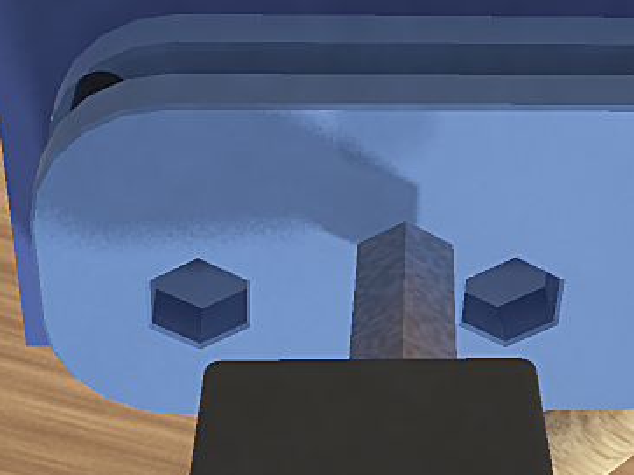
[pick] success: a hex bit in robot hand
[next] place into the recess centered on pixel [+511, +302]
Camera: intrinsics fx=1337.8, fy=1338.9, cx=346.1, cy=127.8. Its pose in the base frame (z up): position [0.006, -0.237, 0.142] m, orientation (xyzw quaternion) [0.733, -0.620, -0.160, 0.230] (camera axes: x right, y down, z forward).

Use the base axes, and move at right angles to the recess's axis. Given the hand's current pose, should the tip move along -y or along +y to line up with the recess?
-y
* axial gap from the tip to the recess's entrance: 0.52 cm
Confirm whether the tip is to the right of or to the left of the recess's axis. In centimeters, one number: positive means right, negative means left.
-0.83
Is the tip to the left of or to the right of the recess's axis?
left
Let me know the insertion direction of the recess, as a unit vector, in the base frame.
[0.00, 0.00, -1.00]
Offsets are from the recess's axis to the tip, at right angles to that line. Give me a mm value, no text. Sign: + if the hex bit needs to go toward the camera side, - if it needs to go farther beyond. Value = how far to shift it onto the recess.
-10.8
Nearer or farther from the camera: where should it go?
farther
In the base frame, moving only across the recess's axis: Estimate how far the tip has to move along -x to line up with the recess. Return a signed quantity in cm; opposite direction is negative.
+0.70
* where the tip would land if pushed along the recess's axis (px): (400, 225)
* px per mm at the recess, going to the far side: 8.5
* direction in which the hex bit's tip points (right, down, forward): [0.05, -0.48, 0.88]
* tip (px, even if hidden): (405, 263)
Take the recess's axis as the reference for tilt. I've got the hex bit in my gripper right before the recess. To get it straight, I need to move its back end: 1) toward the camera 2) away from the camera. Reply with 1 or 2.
2
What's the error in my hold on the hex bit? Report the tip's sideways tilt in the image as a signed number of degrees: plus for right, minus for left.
4.9°
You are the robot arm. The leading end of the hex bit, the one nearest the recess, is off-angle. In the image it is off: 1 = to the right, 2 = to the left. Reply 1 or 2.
1
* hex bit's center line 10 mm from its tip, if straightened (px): (416, 344)
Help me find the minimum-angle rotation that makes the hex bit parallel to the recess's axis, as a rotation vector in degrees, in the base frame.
[6, -3, 0]
